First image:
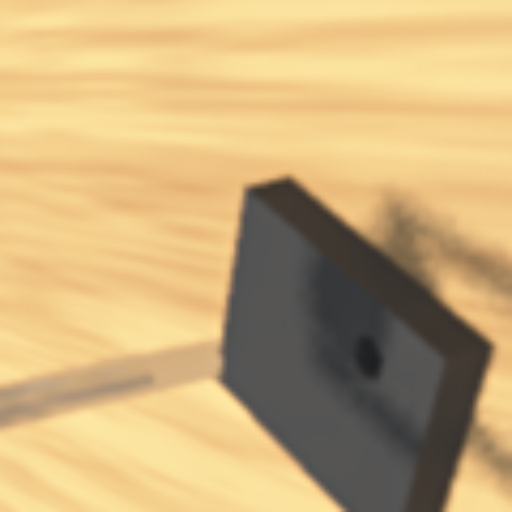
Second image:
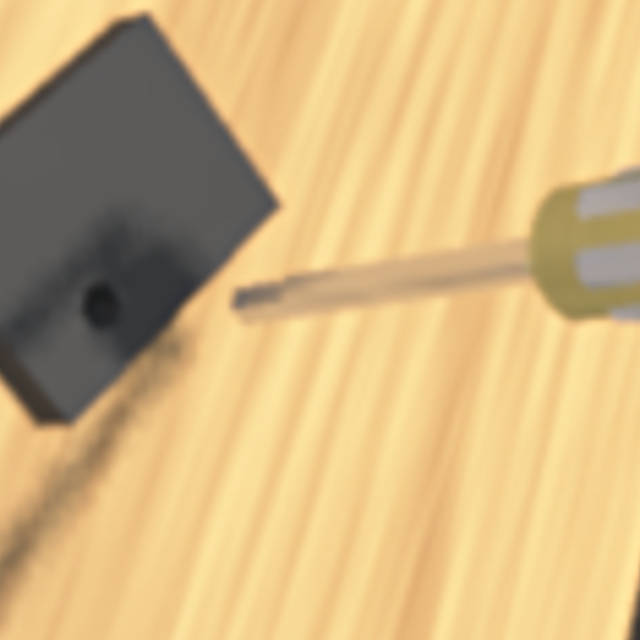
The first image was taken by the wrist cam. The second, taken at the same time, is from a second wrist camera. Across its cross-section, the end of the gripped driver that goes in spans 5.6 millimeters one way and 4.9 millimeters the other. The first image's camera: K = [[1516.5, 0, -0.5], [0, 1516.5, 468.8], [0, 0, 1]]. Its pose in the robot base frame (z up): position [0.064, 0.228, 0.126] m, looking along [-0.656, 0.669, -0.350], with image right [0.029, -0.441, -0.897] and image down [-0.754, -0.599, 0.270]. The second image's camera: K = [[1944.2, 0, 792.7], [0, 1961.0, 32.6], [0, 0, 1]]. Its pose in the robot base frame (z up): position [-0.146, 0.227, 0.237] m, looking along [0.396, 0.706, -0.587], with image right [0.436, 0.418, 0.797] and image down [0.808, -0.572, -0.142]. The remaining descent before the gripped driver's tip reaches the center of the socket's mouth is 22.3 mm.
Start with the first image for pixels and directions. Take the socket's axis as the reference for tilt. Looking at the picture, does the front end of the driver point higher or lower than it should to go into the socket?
lower

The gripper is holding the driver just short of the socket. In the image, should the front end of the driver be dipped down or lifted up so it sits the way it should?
up

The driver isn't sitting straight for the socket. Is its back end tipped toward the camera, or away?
Away

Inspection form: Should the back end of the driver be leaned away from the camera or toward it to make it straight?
The back end should be leaned 3° toward the camera.

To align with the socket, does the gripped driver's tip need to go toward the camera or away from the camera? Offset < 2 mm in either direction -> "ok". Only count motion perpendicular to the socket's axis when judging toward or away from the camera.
ok

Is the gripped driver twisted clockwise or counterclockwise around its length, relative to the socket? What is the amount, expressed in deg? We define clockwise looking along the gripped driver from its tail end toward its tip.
Unclear from this view: somewhere between 3° clockwise and 27° counterclockwise. I'd look again from closer, or from another side.

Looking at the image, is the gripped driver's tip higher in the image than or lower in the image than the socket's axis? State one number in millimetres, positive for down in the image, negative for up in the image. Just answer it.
-5.7
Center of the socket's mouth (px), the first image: (366, 358)
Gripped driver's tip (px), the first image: (213, 357)
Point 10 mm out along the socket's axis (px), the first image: (303, 377)
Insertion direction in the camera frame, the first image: [0.90, -0.27, 0.35]
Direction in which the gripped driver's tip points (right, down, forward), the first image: [0.92, -0.23, 0.31]
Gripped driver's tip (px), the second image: (244, 304)
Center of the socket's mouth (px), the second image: (103, 305)
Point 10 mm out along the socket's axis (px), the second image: (148, 301)
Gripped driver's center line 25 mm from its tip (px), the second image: (383, 282)
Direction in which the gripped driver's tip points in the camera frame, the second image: [-0.82, 0.18, 0.54]
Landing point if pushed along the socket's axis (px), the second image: (139, 314)
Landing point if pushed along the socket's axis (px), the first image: (357, 316)
